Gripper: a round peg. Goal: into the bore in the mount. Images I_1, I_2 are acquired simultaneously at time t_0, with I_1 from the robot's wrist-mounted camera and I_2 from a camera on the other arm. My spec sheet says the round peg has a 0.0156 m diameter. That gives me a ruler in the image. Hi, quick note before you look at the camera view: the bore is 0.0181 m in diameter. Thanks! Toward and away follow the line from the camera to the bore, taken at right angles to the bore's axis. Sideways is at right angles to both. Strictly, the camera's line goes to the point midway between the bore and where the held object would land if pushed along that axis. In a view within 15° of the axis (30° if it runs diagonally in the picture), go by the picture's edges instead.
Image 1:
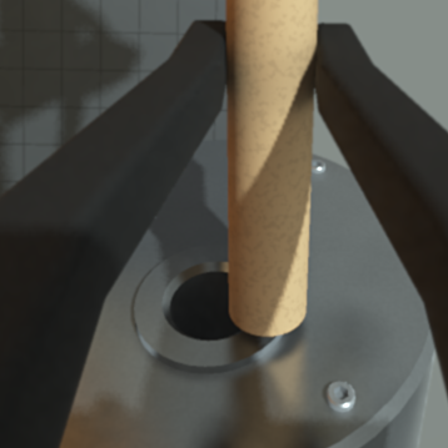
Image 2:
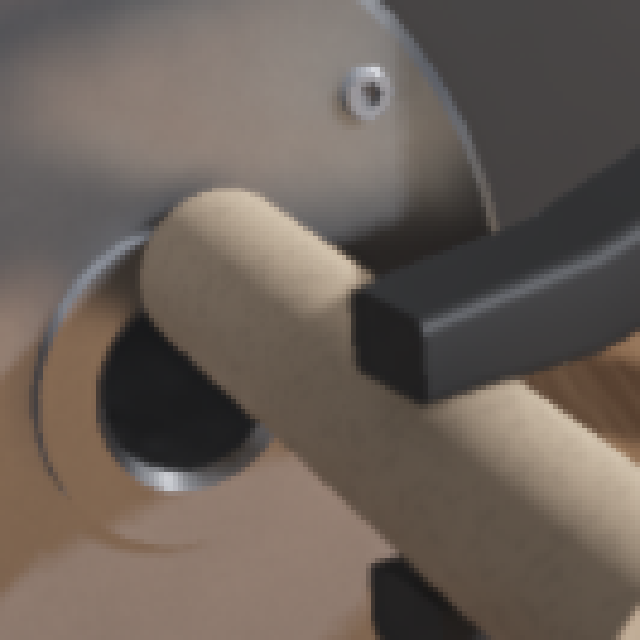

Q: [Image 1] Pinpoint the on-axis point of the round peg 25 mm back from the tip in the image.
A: [269, 198]
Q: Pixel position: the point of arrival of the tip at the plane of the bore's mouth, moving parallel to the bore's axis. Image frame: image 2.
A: [215, 268]
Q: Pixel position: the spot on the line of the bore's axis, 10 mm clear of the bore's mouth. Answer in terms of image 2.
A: [243, 419]
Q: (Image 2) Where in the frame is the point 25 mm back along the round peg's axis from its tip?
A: [321, 354]
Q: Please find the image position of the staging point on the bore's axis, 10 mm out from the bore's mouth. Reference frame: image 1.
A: [212, 260]
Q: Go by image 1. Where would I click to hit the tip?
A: [267, 306]
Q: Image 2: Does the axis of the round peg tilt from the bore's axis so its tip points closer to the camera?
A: No
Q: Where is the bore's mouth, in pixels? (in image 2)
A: [197, 386]
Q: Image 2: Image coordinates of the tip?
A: [219, 271]
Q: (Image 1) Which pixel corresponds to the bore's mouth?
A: [213, 298]
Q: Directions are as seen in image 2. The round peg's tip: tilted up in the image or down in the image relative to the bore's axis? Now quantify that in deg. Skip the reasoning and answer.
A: 4° up
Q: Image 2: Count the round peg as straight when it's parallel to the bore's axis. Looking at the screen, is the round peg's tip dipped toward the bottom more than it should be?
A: No
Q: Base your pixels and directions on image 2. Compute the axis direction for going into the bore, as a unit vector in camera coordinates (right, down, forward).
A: [-0.46, -0.30, 0.84]
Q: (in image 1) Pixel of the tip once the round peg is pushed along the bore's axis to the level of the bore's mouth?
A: [267, 310]
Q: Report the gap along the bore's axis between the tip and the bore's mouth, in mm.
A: 0.9
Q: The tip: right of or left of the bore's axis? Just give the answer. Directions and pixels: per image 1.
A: Right
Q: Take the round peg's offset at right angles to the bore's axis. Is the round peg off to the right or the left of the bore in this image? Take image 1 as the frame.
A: The right
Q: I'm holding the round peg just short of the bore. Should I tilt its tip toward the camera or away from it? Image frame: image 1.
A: Away from the camera.
